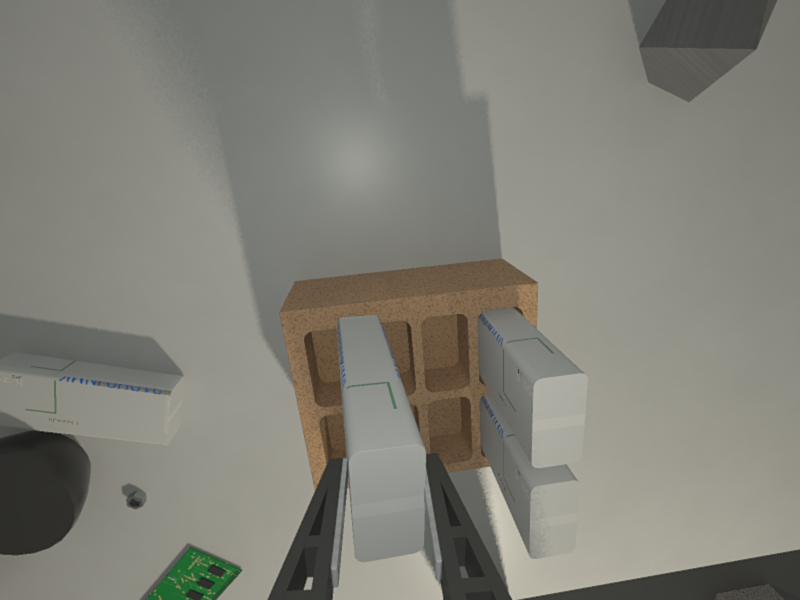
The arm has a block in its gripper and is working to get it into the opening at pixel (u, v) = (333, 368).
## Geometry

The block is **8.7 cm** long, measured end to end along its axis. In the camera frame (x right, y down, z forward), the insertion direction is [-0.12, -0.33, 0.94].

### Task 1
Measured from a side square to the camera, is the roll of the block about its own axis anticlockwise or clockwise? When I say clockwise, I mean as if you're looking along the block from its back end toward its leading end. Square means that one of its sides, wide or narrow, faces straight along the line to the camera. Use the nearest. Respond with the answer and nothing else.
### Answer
clockwise
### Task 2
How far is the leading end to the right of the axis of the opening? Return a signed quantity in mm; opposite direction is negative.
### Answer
12.0
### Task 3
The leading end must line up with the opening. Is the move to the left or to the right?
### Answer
left
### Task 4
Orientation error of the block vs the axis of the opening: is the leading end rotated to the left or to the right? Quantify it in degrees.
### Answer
4° left
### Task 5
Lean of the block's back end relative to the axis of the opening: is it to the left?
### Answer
no
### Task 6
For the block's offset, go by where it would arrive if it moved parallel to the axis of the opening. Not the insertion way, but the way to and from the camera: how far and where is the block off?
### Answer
11.7 mm too close to the camera
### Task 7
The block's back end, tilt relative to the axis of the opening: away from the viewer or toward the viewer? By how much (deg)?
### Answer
1° away
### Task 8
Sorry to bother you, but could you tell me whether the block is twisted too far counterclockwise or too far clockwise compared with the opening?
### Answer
Clockwise
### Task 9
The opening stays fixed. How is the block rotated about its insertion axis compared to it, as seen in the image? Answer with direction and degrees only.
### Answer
clockwise 4 degrees
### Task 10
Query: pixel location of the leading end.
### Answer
(360, 354)
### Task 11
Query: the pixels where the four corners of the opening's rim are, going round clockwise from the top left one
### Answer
(302, 332), (351, 326), (362, 402), (316, 408)
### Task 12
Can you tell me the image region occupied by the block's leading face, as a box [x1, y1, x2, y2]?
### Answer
[336, 314, 382, 392]
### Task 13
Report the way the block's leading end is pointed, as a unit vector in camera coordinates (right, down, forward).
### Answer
[-0.19, -0.35, 0.92]
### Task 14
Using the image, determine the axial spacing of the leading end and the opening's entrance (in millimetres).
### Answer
7.7
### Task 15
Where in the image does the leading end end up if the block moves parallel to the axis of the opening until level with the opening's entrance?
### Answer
(360, 347)
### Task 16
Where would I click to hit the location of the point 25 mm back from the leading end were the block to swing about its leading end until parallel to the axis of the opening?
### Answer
(360, 382)
